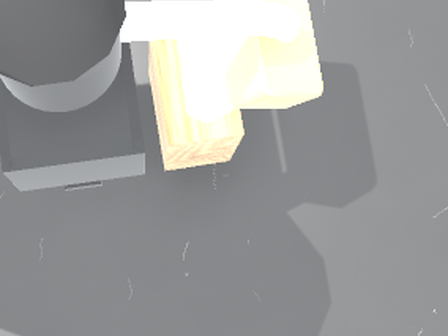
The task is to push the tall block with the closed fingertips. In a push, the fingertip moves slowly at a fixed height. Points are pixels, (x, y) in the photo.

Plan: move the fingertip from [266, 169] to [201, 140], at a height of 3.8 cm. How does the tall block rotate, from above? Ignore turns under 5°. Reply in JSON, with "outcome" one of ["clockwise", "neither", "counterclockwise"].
{"outcome": "clockwise"}
